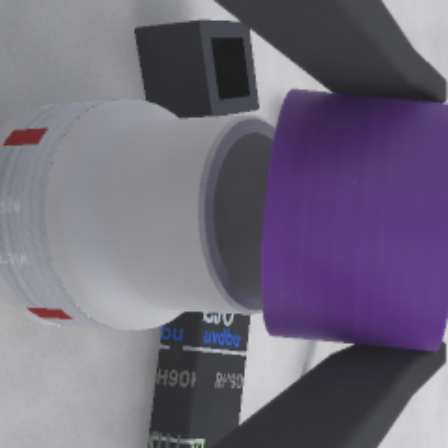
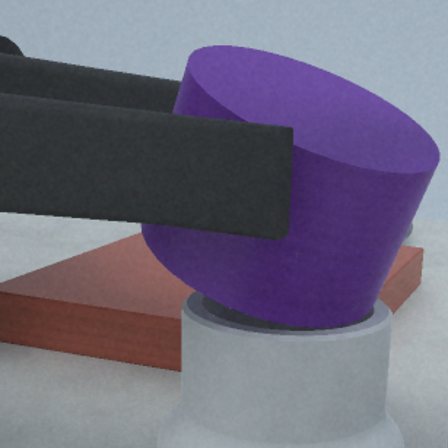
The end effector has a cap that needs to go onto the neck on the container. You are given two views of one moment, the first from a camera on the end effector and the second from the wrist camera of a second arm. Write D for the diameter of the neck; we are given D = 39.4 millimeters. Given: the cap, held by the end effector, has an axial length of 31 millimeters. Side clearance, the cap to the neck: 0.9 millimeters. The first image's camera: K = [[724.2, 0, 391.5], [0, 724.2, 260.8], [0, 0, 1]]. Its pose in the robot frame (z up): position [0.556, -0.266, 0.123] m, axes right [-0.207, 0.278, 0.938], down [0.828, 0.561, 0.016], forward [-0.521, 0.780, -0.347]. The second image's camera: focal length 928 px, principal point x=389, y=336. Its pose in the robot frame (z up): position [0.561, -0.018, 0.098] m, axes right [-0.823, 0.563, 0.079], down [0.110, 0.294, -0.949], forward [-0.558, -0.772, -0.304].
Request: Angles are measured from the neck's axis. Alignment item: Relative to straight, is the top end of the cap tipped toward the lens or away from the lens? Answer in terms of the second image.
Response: The top end is tipped 14° toward the lens.
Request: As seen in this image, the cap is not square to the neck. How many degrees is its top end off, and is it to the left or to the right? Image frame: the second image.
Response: 16 degrees, to the right
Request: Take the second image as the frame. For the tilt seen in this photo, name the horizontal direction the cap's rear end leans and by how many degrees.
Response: Right, 16°
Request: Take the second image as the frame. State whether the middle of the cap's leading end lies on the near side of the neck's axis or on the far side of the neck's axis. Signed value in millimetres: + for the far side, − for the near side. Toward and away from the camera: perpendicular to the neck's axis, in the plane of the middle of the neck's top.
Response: 3
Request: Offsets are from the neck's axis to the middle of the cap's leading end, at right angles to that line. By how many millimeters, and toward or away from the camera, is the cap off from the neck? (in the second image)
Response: 3 mm away from the camera.
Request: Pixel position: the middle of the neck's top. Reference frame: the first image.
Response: x=260, y=215
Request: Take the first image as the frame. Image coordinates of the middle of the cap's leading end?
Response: x=283, y=213
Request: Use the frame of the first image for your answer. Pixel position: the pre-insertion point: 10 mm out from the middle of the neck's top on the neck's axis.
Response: x=305, y=214
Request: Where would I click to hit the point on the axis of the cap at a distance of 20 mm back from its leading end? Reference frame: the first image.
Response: x=390, y=223
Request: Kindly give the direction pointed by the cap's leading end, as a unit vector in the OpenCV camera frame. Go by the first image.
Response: [-1.00, -0.09, -0.02]
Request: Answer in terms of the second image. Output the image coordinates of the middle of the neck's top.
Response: x=289, y=304
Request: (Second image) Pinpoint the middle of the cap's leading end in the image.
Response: x=262, y=255
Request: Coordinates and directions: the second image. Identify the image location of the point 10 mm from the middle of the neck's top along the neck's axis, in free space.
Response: x=291, y=252
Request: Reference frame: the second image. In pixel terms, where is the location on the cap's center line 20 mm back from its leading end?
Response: x=297, y=160
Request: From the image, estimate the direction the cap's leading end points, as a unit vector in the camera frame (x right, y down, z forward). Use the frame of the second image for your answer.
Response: [-0.38, 0.80, 0.47]
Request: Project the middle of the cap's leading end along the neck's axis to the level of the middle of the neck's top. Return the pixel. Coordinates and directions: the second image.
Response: x=261, y=299
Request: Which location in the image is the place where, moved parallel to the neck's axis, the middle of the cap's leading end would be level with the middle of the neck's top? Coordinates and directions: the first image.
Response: x=244, y=213
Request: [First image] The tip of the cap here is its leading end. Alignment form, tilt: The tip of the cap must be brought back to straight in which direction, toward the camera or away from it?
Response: The tip must be brought back 21° away from the camera.
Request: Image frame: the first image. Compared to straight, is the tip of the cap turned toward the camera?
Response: Yes
